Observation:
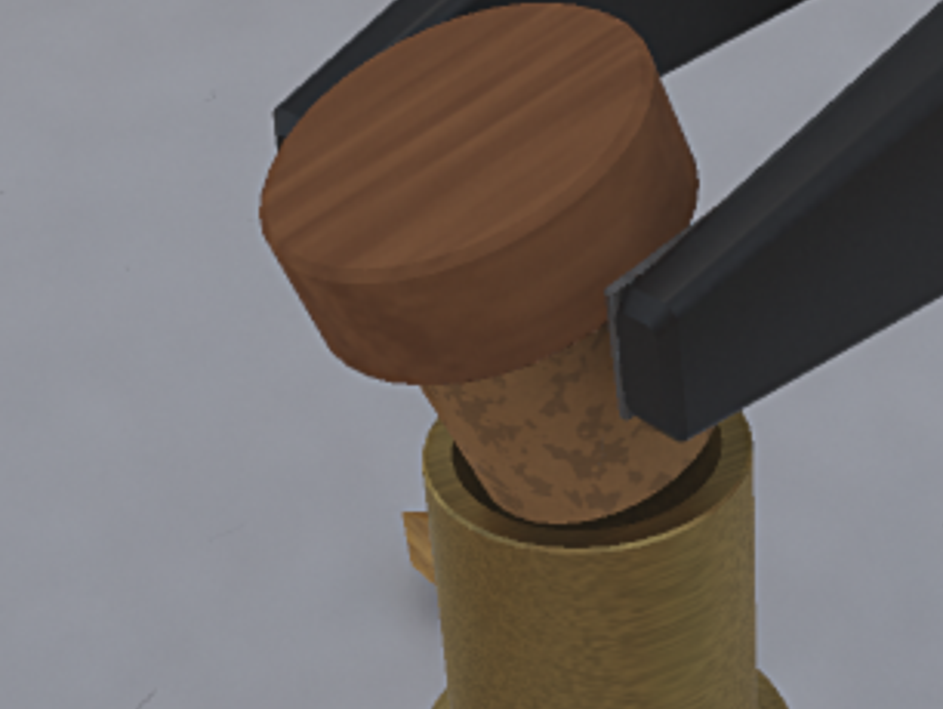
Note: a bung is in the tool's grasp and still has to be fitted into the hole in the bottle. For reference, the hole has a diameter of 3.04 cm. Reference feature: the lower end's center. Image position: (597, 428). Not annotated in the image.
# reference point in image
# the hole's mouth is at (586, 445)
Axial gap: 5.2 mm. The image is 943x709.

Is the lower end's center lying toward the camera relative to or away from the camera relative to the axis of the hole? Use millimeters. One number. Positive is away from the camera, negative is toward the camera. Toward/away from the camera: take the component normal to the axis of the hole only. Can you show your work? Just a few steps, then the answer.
Lower end at (597, 428), hole at (586, 445)
Gap along the axis ≈ 5.2 mm
Pushed straight in, it lands at (600, 466)
Its miss has a component of 21.9 px toward the camera
Scale that way ≈ 5.43 px/mm
Offset = 21.9 / 5.43 = 4.0 mm
Final answer: -4.0

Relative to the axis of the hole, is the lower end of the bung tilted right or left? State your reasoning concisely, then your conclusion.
Lower end at (597, 428)
30 mm back along its center line: (495, 224)
If it were straight, that would be at (583, 193)
The difference has a component of 89.1 px left
At about 9.8 px/mm, that's 89.1 / 9.8 = 9.1 mm
Its top leans asin(9.1 / 30) = 18° that way, so its lower end points right
Final answer: right

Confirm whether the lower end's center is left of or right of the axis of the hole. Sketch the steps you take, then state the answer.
Lower end at (597, 428), hole at (586, 445)
Gap along the axis ≈ 5.2 mm
Pushed straight in, it lands at (600, 466)
Its miss has a component of 12.5 px right
Scale that way ≈ 8.98 px/mm
Offset = 12.5 / 8.98 = 1.4 mm
Final answer: right

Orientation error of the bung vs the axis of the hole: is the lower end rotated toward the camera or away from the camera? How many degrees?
away, 5°
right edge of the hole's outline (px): (721, 436)
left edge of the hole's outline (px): (451, 453)
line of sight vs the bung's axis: 51°
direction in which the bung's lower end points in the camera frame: [0.38, 0.70, 0.61]
